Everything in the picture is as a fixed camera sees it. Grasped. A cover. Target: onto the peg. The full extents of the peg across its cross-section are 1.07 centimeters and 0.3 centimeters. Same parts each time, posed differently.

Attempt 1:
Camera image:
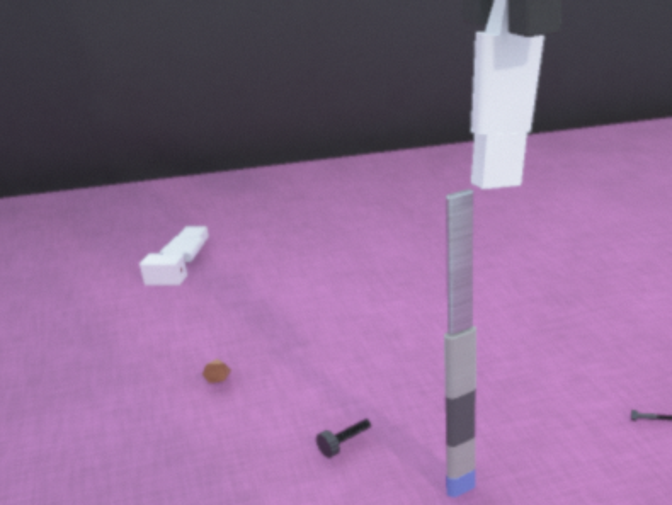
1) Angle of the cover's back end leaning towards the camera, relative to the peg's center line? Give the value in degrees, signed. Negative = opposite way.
-4
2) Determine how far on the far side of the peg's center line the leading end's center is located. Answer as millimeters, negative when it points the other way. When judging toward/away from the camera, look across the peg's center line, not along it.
-3
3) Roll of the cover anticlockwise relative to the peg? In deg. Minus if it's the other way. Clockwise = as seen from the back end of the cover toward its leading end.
-6
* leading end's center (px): (495, 184)
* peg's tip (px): (459, 192)

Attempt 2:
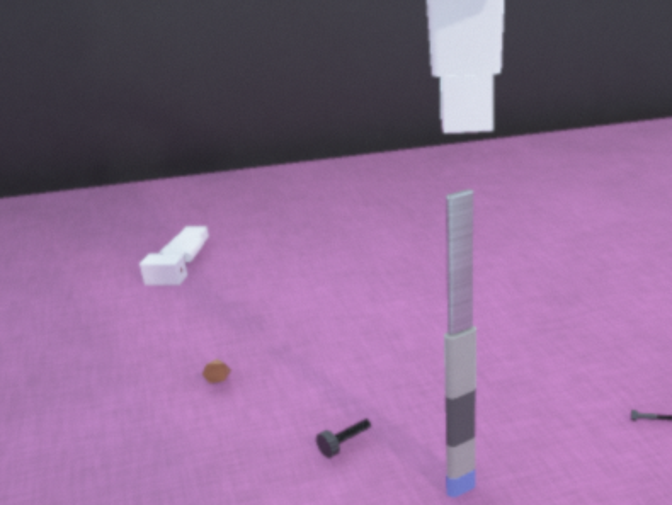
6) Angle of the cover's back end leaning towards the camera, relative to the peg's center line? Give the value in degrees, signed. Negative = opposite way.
4
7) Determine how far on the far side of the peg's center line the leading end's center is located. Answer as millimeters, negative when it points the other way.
-2
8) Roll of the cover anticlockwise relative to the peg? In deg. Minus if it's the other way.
-33
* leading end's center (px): (466, 128)
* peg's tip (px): (459, 192)

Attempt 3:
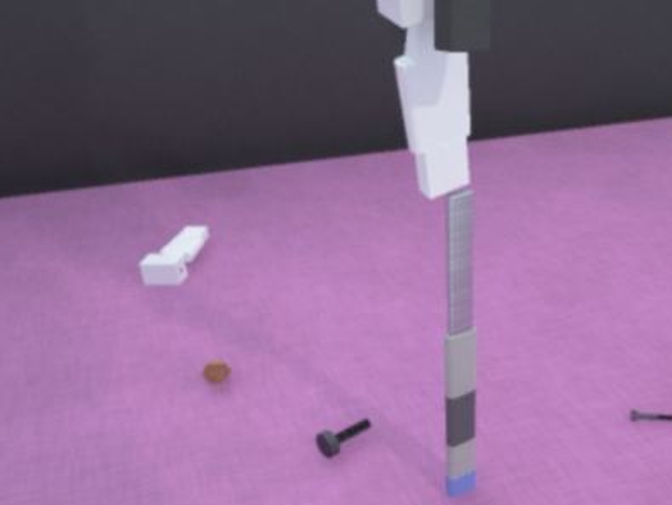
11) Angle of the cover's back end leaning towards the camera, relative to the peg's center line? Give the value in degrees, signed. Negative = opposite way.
15
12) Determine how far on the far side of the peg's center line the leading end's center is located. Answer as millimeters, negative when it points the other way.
0
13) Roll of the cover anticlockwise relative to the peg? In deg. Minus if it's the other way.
-7
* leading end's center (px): (444, 186)
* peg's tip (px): (459, 192)

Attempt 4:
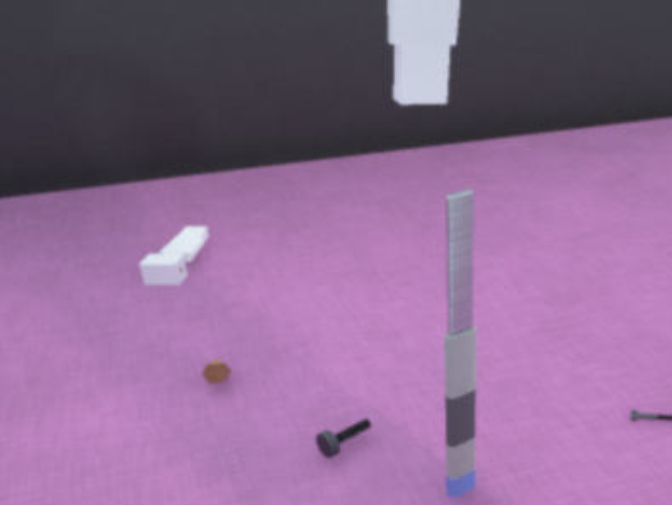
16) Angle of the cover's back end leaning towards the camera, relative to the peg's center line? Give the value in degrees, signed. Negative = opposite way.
0
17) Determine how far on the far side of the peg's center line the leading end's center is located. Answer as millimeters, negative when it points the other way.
1
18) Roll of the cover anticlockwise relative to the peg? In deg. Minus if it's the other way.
-18
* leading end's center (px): (420, 101)
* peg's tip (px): (459, 192)

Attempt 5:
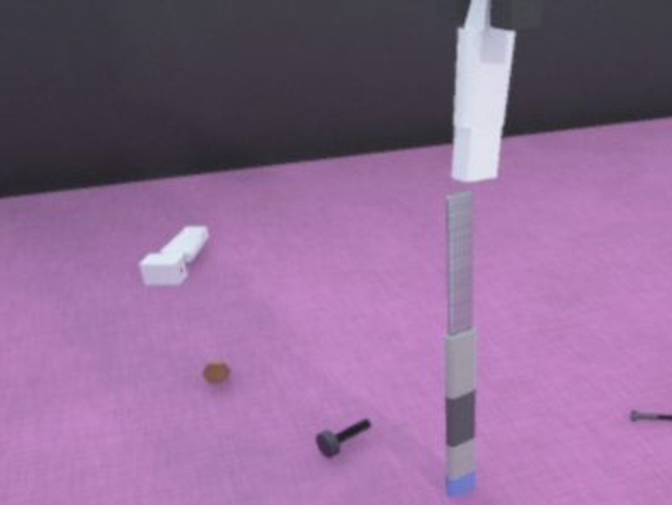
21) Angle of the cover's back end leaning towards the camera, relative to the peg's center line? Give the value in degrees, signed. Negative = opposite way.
-6
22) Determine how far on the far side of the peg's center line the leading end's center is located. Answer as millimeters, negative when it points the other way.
4
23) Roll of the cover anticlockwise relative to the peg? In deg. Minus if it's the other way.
10
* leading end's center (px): (474, 177)
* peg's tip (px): (459, 192)

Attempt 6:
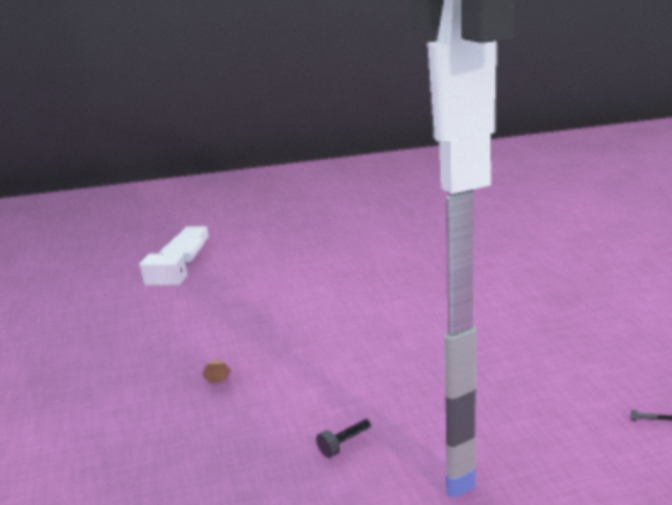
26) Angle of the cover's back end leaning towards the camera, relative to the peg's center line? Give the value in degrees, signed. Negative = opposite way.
-2
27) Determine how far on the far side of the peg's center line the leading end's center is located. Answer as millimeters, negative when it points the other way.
2
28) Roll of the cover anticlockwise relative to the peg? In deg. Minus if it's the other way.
-7
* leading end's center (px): (466, 187)
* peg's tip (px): (459, 192)

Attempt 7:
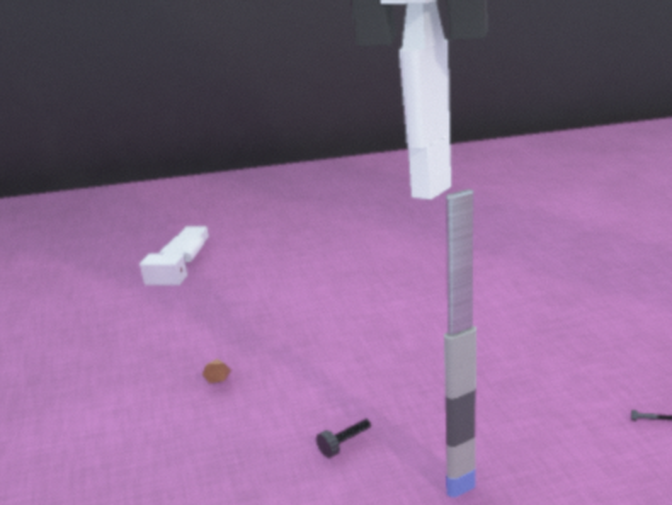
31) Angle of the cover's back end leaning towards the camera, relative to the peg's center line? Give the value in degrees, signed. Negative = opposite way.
-2
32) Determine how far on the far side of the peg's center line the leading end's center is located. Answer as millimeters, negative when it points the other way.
0
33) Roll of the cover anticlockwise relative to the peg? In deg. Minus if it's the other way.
27
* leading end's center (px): (431, 192)
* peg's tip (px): (459, 192)
